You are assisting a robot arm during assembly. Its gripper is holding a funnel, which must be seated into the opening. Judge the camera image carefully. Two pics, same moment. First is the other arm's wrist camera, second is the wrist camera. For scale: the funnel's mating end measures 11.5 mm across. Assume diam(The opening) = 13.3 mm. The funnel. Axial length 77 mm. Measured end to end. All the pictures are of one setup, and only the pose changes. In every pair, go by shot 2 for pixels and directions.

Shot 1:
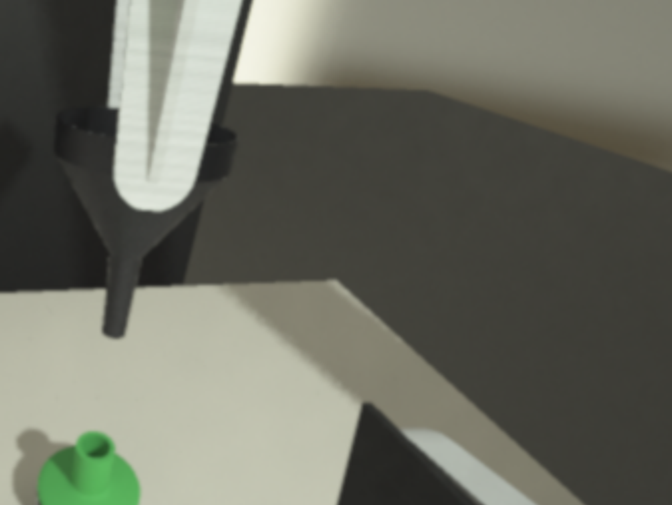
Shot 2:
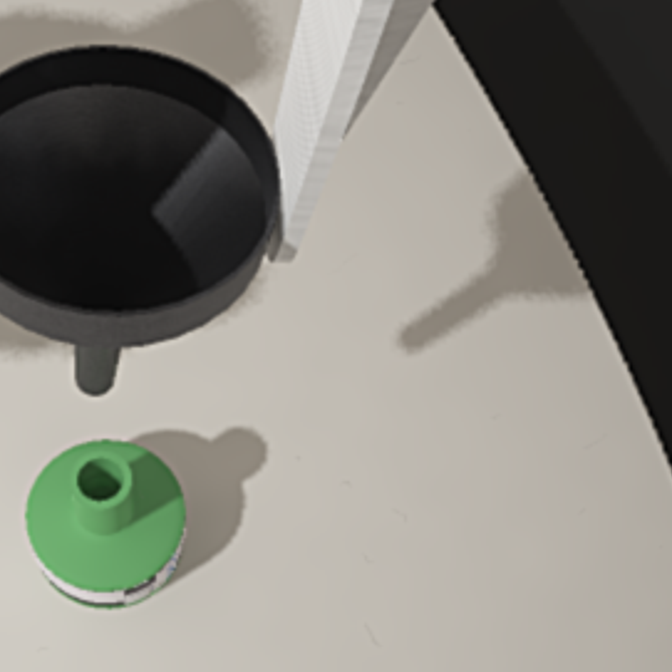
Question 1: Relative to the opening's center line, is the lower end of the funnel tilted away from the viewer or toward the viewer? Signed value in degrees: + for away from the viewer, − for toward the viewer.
+1.3

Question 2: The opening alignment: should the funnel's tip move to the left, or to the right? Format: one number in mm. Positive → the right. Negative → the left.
-2

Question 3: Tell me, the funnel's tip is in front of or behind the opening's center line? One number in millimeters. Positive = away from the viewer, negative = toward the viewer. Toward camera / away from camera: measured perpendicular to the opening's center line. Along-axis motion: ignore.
0

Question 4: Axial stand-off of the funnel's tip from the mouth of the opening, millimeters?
63 mm

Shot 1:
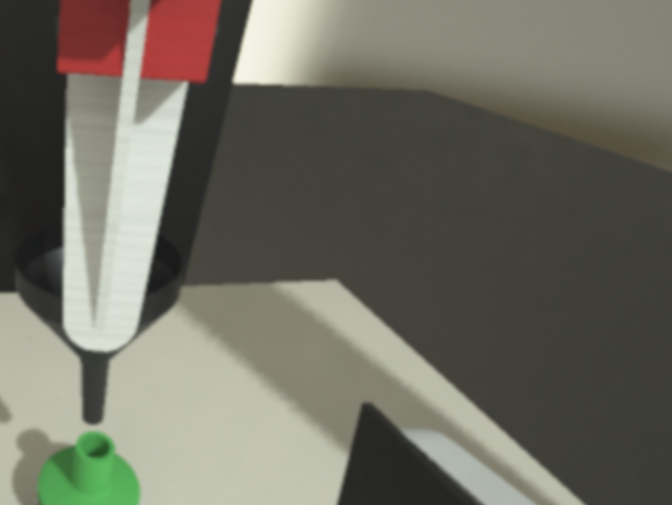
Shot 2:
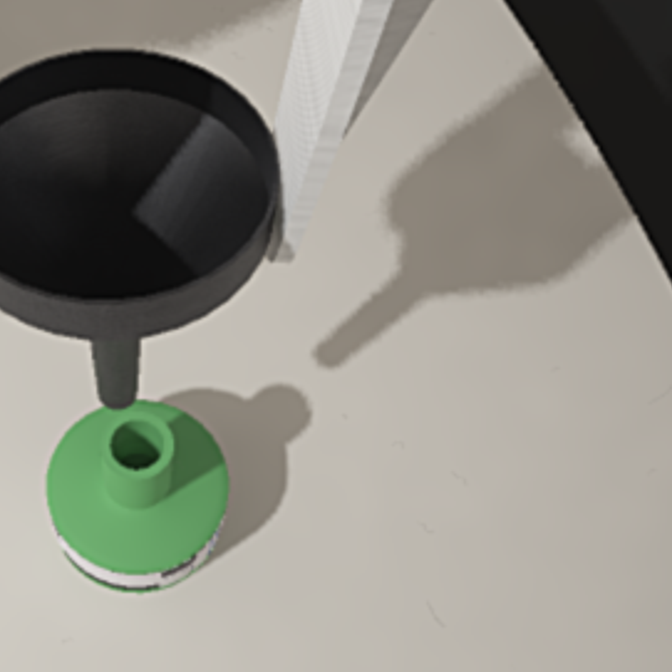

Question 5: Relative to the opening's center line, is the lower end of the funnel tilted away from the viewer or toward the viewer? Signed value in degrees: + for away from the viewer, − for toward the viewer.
-4.5

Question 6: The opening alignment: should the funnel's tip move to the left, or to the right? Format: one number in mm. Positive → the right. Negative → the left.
+4

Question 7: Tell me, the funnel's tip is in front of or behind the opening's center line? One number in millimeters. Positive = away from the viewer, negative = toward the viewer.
+4

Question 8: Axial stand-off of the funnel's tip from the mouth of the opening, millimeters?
23 mm
